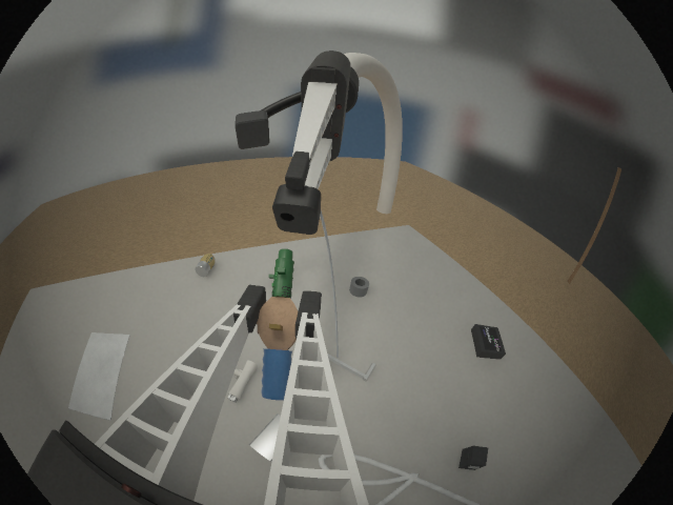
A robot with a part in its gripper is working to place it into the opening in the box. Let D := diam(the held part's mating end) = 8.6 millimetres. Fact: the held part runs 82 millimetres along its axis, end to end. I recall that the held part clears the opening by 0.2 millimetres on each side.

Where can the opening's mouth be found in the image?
(286, 217)
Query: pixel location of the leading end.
(285, 251)
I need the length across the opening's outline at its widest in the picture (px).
14 px
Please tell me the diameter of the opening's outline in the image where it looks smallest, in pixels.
7 px
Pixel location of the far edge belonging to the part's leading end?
(285, 254)
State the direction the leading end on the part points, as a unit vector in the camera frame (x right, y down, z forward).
[0.02, -0.91, 0.42]
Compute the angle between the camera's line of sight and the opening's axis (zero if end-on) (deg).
59°
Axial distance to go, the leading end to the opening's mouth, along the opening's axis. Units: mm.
22.5 mm
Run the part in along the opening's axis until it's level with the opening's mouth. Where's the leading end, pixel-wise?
(293, 219)
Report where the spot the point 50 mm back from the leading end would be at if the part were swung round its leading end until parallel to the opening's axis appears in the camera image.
(268, 336)
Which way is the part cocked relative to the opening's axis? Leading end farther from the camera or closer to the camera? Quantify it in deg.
farther, 2°
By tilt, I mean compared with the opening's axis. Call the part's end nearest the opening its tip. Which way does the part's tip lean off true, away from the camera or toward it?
Away
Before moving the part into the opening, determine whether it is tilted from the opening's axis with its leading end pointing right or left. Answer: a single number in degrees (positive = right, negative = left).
-6
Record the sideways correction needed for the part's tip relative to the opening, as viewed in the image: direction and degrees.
Right, 6°
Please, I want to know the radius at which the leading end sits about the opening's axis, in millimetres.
4.4 mm
